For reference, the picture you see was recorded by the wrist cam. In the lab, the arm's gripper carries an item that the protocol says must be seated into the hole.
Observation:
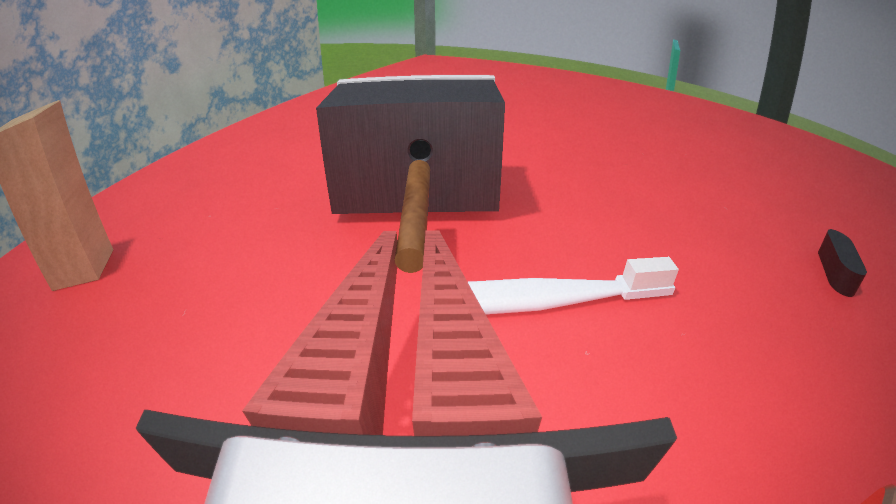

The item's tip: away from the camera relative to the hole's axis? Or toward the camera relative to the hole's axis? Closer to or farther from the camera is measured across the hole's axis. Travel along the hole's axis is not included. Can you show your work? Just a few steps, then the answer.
Tip at [419, 169], hole at [420, 150]
Gap along the axis ≈ 11.4 mm
Pushed straight in, it lands at [420, 159]
Its miss has a component of 9.0 px away from the camera
Scale that way ≈ 1.98 px/mm
Offset = 9.0 / 1.98 = 4.5 mm
Answer: Away
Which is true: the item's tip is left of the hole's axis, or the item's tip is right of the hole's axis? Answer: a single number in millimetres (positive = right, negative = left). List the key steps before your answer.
Tip at [419, 169], hole at [420, 150]
Gap along the axis ≈ 11.4 mm
Pushed straight in, it lands at [420, 159]
Its miss has a component of 1.5 px right
Scale that way ≈ 2.16 px/mm
Offset = 1.5 / 2.16 = 0.7 mm
Answer: 0.7
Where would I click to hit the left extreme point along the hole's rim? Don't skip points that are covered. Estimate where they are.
[409, 149]
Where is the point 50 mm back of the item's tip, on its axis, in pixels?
[413, 230]
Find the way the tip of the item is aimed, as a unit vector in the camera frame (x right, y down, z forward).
[-0.01, -0.58, 0.81]
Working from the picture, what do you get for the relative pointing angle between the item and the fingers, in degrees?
0°
